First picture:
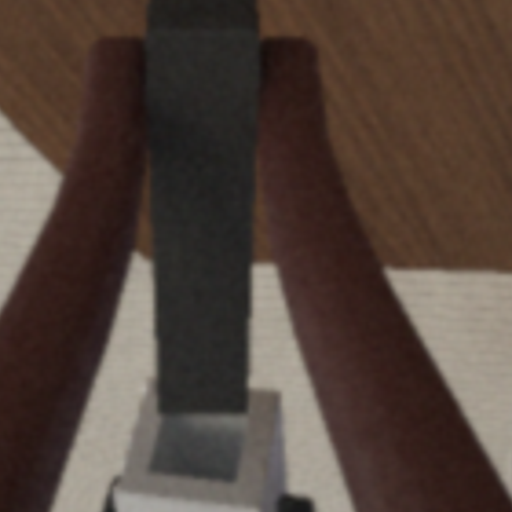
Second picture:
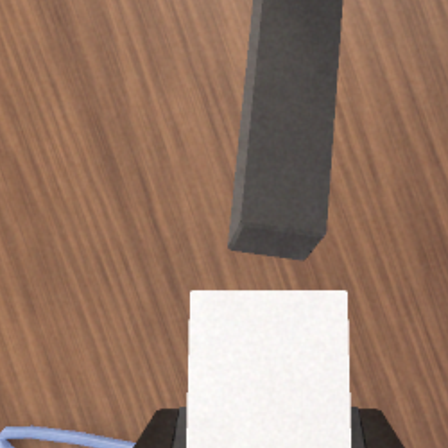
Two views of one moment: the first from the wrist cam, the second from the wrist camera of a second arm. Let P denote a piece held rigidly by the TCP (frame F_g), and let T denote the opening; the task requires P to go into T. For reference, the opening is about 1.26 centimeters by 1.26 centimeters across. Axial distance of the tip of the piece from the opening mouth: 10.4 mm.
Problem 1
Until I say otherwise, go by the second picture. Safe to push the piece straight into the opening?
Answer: Not yet. Swing the piece's rear end 5 deg left, pivoting on its tip. Twist it 11 deg clockwise, as seen from its rear end. Shift the piece 0.9 mm left and 2.0 mm closer to the camera. Then push it straight in.
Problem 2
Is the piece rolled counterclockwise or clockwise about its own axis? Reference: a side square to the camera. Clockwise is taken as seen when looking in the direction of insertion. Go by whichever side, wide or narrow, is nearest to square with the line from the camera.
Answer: counterclockwise
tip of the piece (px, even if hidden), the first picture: x=202, y=380
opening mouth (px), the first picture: x=200, y=439
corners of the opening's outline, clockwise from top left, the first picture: x=166, y=398, x=250, y=408, x=235, y=483, x=147, y=472
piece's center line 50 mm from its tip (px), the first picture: x=202, y=98
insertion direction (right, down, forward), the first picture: [0.08, 0.84, 0.53]
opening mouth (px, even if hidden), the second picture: x=268, y=309
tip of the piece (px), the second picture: x=274, y=244
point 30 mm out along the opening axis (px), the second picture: x=268, y=116
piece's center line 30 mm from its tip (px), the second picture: x=290, y=62
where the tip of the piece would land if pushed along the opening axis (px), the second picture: x=274, y=312
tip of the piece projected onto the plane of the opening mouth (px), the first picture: x=208, y=428
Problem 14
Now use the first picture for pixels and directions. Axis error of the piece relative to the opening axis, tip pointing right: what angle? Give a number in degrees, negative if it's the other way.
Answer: -5
